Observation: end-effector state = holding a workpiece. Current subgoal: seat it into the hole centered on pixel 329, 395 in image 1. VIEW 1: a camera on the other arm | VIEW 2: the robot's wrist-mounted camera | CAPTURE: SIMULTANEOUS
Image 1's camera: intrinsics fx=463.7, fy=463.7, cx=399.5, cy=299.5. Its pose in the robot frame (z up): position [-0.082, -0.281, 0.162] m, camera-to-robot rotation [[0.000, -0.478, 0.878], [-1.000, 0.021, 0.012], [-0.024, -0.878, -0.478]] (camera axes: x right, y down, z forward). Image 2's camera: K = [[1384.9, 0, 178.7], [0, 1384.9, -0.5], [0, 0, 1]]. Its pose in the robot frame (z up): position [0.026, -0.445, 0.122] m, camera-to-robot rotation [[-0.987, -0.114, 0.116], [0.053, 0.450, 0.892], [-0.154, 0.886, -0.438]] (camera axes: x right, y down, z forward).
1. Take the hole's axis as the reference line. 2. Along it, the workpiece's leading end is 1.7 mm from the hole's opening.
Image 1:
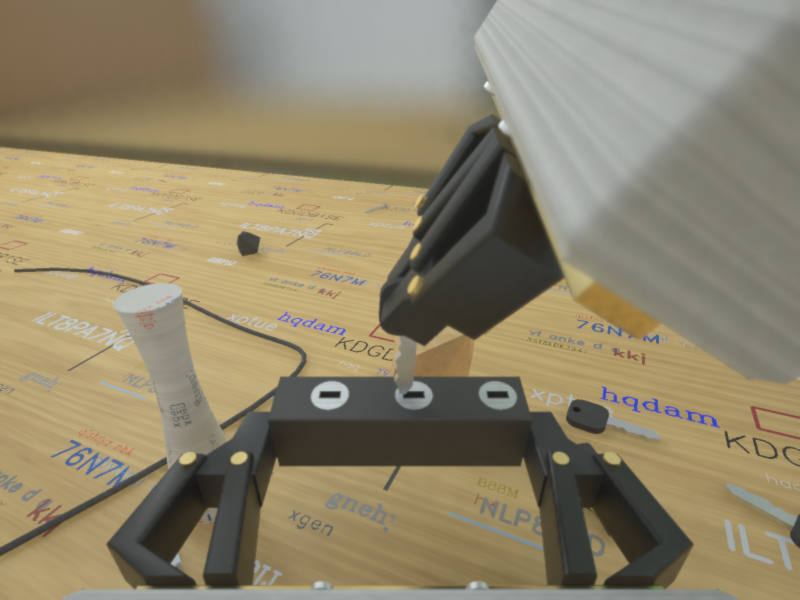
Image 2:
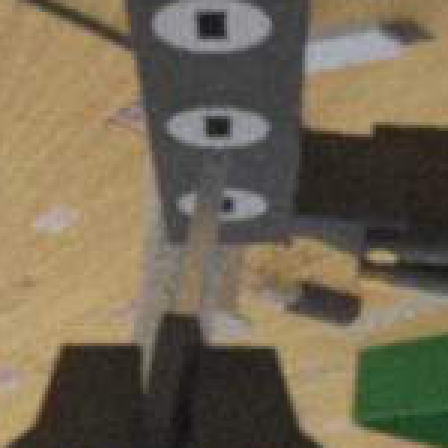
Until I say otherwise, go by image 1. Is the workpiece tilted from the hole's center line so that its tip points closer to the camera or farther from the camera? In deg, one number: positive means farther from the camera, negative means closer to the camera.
-8.1
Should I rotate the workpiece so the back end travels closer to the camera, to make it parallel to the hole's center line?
Yes
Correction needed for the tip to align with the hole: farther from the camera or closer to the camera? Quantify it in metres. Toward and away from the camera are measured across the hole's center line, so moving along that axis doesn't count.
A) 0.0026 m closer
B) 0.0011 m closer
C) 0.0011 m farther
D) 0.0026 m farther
D
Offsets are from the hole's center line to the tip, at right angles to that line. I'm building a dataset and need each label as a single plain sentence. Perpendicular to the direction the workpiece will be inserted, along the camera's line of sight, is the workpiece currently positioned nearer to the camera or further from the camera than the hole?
It is positioned nearer to the camera.
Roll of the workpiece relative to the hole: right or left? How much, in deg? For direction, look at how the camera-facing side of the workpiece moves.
Right, 3.9°
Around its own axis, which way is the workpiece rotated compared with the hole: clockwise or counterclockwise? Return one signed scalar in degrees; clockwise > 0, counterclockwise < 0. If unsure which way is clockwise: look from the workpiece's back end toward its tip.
-3.9
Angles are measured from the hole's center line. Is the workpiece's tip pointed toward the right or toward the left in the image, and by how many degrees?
Toward the left, 4.8°
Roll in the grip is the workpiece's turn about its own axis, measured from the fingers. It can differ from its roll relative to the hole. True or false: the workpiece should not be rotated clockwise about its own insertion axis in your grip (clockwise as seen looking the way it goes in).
False
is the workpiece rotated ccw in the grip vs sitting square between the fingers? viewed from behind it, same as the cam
yes
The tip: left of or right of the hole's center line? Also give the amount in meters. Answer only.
Right, 0.0239 m
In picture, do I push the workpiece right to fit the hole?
No
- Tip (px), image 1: (401, 391)
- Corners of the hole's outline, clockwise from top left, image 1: (319, 391), (341, 391), (340, 398), (318, 398)
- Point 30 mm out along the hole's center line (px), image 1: (321, 325)
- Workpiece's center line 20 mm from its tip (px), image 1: (406, 340)
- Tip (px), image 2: (218, 153)
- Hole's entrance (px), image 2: (222, 204)
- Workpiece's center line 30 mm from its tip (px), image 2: (176, 385)
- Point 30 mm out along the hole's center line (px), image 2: (220, 420)
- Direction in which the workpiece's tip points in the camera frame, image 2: [0.18, -0.84, 0.52]
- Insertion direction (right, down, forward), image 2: [0.03, -0.88, 0.47]
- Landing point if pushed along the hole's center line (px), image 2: (218, 140)
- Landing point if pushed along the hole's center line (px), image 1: (401, 395)
